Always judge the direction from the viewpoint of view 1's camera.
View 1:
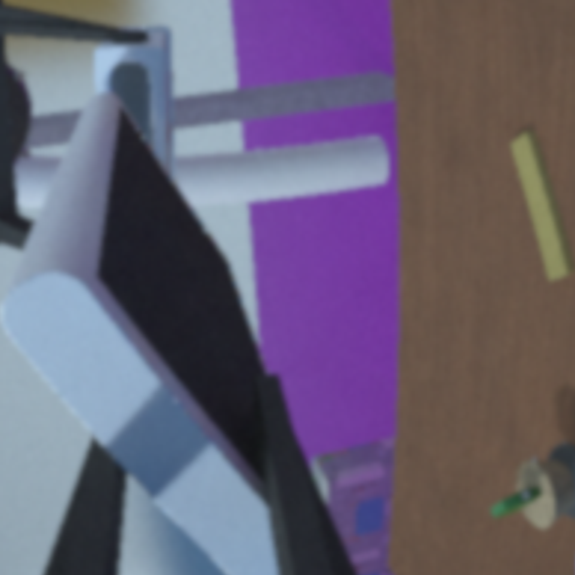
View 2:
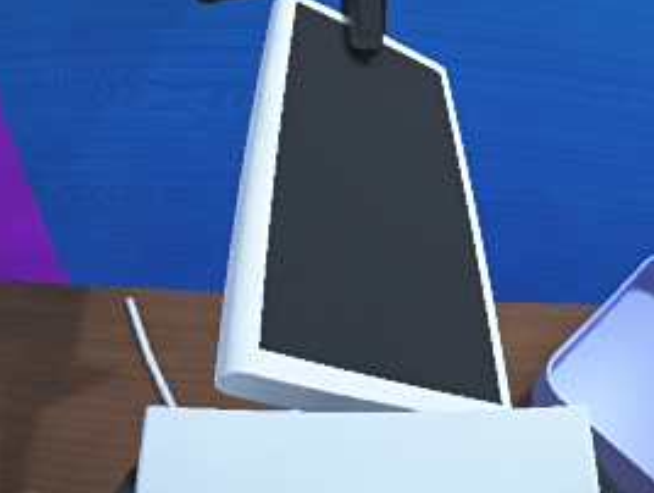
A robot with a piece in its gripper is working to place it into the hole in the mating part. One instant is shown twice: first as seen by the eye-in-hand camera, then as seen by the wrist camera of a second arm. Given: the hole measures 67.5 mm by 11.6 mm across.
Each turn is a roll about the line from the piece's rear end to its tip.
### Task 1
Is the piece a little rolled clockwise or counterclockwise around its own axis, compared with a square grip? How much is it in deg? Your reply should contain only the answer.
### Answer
Counterclockwise, 32°
